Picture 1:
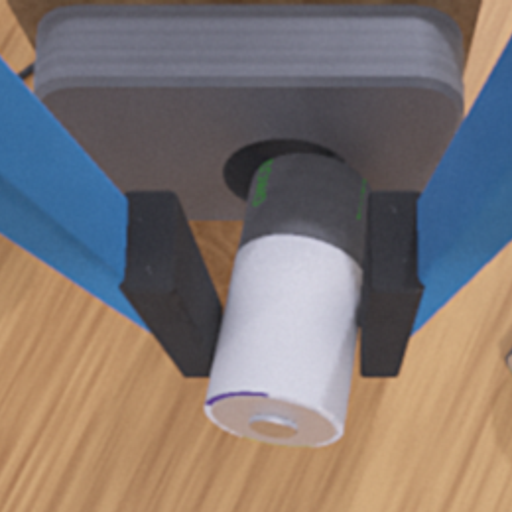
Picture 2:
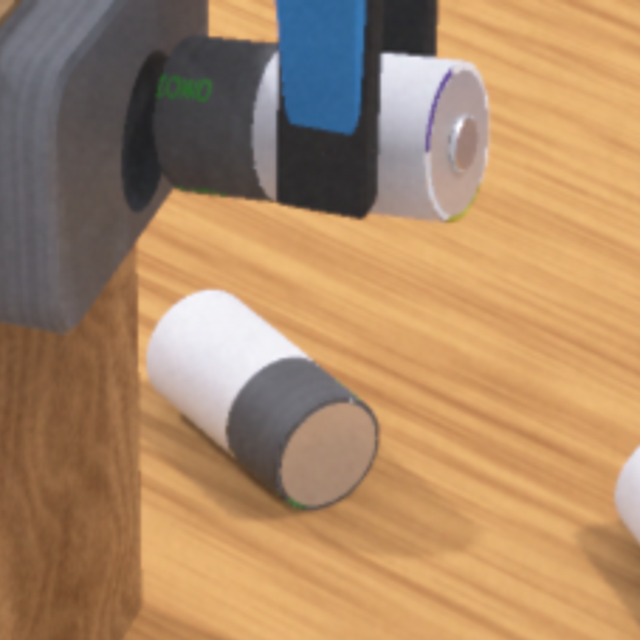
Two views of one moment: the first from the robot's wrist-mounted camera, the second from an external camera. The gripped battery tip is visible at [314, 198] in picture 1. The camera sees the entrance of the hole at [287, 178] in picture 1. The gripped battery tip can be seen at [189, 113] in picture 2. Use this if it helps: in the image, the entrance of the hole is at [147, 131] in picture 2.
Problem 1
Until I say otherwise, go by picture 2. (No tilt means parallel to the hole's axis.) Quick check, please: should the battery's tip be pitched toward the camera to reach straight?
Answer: Yes
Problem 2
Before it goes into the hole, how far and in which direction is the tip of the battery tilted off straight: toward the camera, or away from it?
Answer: 11° away from the camera
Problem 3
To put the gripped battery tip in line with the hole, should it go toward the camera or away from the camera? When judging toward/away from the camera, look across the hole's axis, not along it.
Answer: toward
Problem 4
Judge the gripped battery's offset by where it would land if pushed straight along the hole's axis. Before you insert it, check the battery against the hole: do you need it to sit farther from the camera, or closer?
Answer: Closer
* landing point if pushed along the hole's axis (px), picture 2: [158, 108]
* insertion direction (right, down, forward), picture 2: [-0.97, -0.21, 0.14]
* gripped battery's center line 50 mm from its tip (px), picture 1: [273, 423]
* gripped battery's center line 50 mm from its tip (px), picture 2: [459, 142]
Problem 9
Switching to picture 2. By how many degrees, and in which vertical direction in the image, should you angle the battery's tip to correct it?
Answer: 3° up
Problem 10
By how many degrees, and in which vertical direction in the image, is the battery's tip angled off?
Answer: 3° down
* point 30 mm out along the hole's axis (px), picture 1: [286, 315]
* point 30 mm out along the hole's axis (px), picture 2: [318, 162]
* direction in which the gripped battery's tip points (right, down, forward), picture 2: [-0.92, -0.18, 0.34]
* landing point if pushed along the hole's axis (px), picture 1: [314, 174]
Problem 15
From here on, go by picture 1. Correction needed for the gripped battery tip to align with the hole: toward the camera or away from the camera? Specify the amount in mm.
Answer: away, 1.9 mm
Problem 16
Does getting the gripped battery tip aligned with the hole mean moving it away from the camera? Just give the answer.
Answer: yes
